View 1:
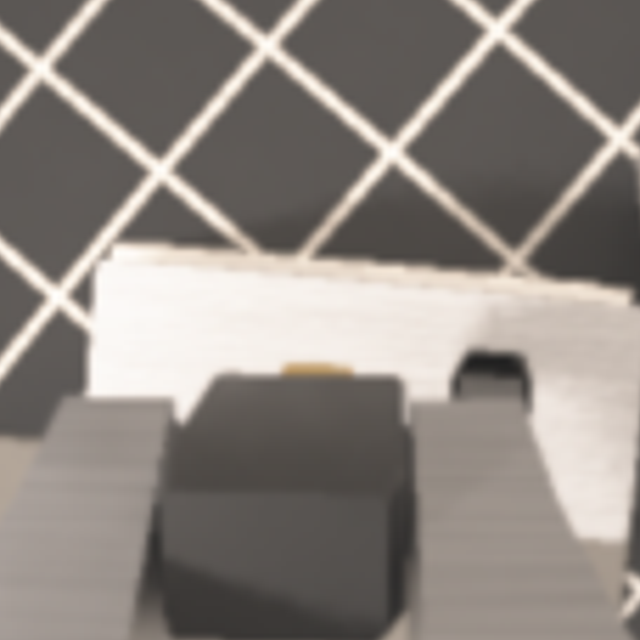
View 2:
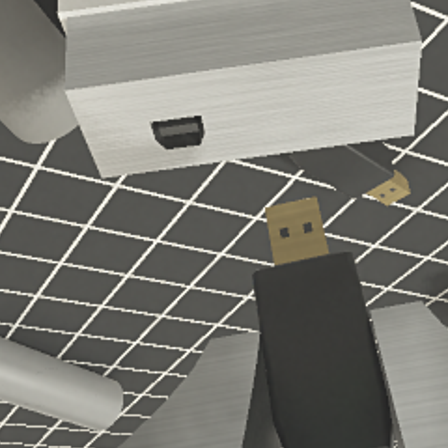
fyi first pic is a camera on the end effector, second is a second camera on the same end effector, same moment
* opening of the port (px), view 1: [491, 389]
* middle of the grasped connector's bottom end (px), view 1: [317, 406]
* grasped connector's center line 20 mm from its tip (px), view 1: [300, 468]
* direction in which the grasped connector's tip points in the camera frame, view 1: [0.04, -0.21, 0.98]
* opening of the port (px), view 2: [179, 133]
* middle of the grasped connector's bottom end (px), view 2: [294, 215]
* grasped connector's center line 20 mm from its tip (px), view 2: [315, 325]
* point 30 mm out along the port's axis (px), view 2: [189, 290]
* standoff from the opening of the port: 19.9 mm
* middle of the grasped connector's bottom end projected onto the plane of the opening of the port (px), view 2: [279, 116]
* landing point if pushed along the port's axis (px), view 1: [320, 382]
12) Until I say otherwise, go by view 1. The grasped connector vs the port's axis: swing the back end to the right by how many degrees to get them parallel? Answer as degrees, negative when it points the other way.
2.3
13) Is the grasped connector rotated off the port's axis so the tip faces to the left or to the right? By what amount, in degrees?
right, 2.3°
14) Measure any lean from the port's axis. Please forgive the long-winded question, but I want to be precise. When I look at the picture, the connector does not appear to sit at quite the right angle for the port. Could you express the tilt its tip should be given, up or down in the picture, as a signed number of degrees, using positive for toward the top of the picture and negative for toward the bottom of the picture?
-5.8°
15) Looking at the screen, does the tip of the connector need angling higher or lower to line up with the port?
Lower
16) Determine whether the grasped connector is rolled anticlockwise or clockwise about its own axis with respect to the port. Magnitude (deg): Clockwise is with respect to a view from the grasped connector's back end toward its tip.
anticlockwise, 4.6°
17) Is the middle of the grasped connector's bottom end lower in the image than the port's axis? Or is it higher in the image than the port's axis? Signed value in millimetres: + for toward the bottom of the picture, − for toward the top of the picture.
-0.7
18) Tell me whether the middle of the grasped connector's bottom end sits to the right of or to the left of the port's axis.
left
